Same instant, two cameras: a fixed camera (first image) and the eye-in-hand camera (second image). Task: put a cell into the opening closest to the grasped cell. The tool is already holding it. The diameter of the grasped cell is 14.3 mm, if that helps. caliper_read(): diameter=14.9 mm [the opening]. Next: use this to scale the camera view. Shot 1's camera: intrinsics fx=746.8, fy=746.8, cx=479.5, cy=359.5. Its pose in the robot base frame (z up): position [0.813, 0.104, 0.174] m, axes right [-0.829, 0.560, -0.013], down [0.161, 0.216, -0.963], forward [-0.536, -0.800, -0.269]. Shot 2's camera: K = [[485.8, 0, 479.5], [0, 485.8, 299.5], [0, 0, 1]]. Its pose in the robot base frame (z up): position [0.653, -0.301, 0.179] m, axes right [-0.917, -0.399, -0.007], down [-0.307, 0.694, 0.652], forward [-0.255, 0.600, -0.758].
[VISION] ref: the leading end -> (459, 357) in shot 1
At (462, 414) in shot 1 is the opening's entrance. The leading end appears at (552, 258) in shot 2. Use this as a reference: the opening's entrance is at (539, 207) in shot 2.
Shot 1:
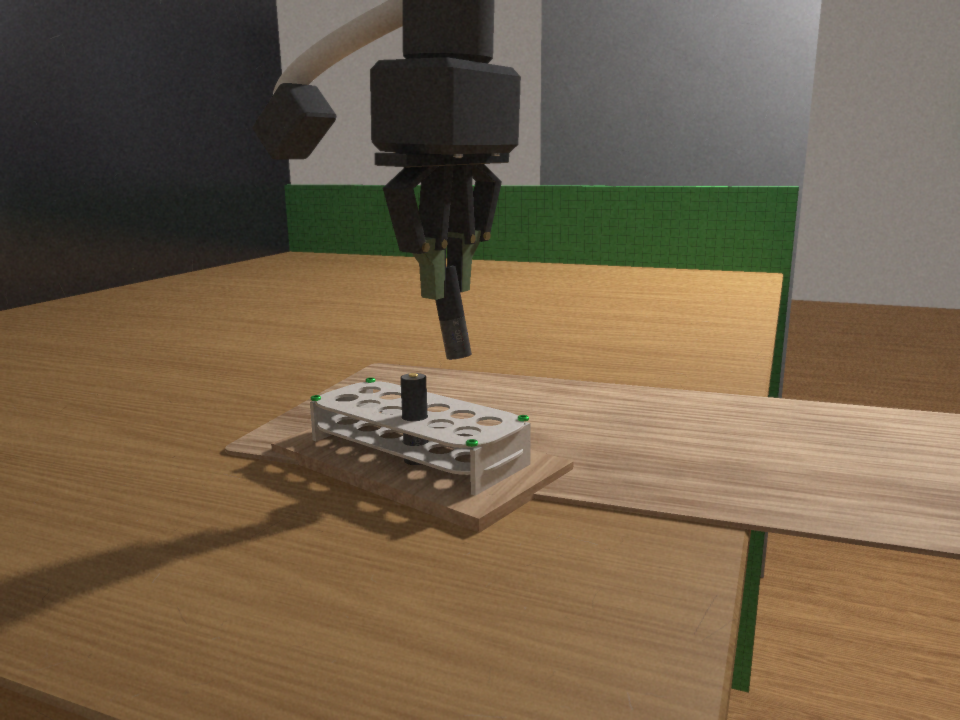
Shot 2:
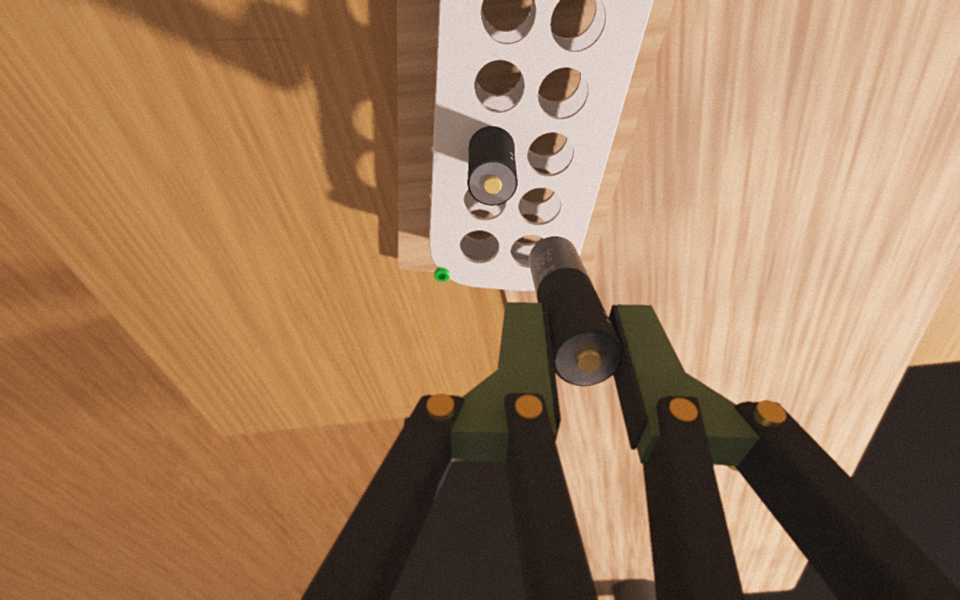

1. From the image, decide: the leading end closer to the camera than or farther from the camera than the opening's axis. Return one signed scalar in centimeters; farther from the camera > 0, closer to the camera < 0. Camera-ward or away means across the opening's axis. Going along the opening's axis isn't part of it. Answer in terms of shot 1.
0.18

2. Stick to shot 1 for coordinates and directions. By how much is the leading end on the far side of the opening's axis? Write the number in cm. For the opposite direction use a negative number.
0.18

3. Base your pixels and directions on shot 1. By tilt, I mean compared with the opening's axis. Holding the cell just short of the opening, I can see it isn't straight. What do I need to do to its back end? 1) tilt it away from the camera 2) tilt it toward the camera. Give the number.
2

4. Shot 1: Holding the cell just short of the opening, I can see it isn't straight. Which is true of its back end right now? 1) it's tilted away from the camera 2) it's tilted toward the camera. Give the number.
1

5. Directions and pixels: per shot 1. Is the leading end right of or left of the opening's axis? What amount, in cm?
0.11 cm left

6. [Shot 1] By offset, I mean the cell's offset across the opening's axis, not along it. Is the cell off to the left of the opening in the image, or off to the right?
It's off to the left.
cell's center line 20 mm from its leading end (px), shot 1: (452, 321)
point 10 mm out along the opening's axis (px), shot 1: (462, 397)
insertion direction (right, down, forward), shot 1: [0.01, 0.96, 0.27]
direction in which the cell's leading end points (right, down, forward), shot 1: [0.18, 0.97, 0.14]
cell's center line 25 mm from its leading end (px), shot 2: (567, 299)
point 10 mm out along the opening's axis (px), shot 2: (542, 222)
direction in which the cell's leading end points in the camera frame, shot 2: [-0.01, -0.48, 0.88]
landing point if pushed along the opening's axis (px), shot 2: (542, 202)
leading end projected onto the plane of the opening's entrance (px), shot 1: (460, 413)
